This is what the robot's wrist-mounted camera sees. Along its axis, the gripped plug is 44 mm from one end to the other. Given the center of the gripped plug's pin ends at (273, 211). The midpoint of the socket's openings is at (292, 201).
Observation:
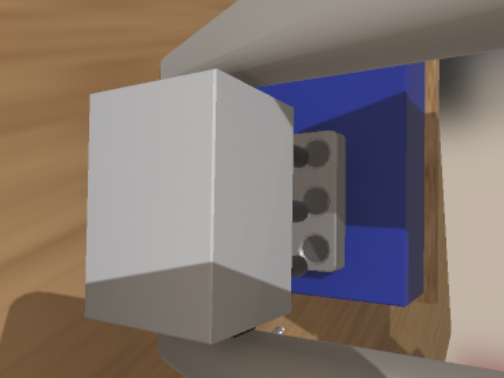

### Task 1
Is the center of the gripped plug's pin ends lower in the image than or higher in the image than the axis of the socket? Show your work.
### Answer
Tip at (273, 211), socket at (292, 201)
Gap along the axis ≈ 14.6 mm
Pushed straight in, it lands at (299, 211)
Its miss has a component of 10.0 px down in the image
Scale that way ≈ 3.89 px/mm
Offset = 10.0 / 3.89 = 2.6 mm
=> Lower

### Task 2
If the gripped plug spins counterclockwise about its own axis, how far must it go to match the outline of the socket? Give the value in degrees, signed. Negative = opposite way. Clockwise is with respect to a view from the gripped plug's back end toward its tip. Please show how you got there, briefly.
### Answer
Across its tip, its midline runs from (272, 270) to (274, 152)
Matched to the socket, that would run from (272, 270) to (274, 152)
So it's rolled about 0°
=> 0

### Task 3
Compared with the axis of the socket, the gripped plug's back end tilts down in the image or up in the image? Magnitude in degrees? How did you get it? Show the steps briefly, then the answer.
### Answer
Tip at (273, 211)
30 mm back along its center line: (198, 207)
If it were straight, that would be at (196, 210)
The difference has a component of 2.9 px up in the image
At about 5.7 px/mm, that's 2.9 / 5.7 = 0.5 mm
Its back end leans asin(0.5 / 30) = 1° that way, so its tip points down in the image
=> 1 degree up

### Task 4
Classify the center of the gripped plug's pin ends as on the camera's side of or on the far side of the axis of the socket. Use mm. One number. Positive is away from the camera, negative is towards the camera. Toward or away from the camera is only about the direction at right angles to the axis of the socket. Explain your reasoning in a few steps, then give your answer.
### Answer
Tip at (273, 211), socket at (292, 201)
Gap along the axis ≈ 14.6 mm
Pushed straight in, it lands at (299, 211)
Its miss has a component of 7.8 px towards the camera
Scale that way ≈ 3.63 px/mm
Offset = 7.8 / 3.63 = 2.1 mm
=> -2.1

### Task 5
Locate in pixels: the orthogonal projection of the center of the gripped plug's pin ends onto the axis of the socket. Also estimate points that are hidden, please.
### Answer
(265, 199)

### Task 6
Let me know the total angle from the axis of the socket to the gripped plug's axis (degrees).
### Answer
1
